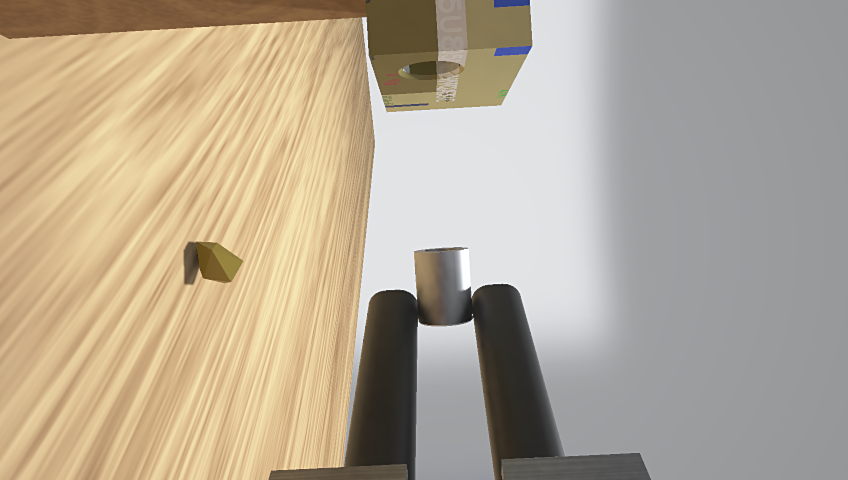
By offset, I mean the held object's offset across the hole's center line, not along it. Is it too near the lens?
No
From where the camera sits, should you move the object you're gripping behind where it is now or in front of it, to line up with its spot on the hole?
In front
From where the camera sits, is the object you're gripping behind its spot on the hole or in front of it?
Behind
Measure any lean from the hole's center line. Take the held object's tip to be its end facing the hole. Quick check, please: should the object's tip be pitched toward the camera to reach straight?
No
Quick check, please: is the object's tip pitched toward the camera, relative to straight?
Yes
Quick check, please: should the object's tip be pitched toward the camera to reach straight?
No
